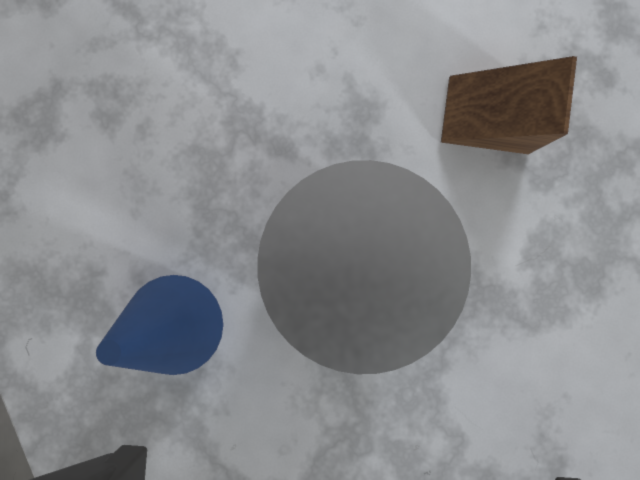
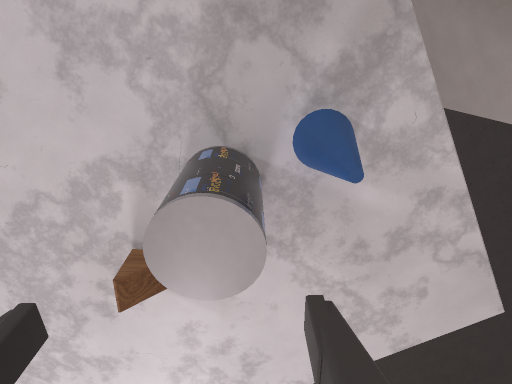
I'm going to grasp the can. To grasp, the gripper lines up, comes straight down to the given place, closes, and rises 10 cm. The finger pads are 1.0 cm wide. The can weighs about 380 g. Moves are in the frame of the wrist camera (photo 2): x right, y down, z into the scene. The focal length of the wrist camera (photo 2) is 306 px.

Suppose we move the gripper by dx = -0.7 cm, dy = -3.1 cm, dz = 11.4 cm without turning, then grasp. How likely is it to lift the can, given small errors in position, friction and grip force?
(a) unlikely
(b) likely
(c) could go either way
c

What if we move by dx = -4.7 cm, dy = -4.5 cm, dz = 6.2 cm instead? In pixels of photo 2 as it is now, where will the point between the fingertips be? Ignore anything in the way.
(111, 169)

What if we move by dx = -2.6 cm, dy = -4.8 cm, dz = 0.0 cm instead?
(78, 143)

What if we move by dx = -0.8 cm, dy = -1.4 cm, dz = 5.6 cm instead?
(188, 237)
